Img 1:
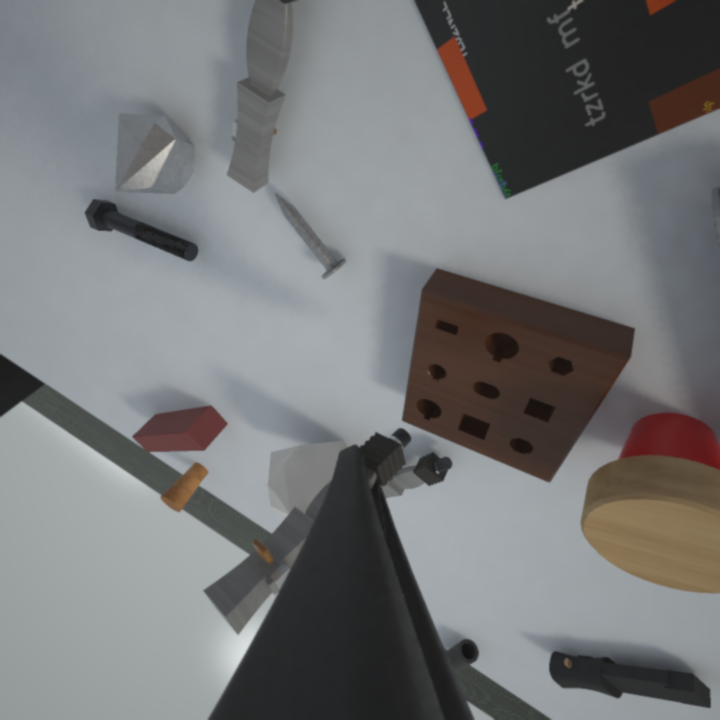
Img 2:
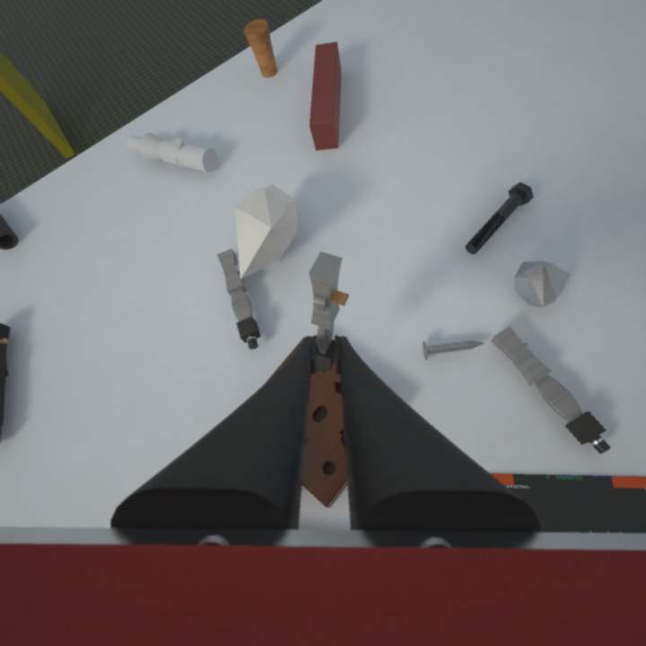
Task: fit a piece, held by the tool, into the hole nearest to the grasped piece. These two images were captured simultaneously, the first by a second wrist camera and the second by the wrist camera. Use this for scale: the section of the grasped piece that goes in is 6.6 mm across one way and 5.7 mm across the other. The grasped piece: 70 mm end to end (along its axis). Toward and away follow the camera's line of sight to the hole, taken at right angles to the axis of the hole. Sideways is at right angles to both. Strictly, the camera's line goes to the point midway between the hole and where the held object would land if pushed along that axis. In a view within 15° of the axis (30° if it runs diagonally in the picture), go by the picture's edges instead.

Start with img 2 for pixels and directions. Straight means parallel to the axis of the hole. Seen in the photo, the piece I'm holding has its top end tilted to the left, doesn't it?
No
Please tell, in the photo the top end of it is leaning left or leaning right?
right
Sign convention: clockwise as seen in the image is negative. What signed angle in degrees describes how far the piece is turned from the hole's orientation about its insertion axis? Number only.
19
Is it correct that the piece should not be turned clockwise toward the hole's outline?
No
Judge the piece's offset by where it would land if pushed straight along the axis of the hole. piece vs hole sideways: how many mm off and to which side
1.5 mm, left
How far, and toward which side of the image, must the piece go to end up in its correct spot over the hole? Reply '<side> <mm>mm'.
right 1.5mm
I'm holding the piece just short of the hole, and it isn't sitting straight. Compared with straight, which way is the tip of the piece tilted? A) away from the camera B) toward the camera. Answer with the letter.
B
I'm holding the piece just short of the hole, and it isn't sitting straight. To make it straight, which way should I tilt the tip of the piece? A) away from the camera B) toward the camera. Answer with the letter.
A
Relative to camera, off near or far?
Far
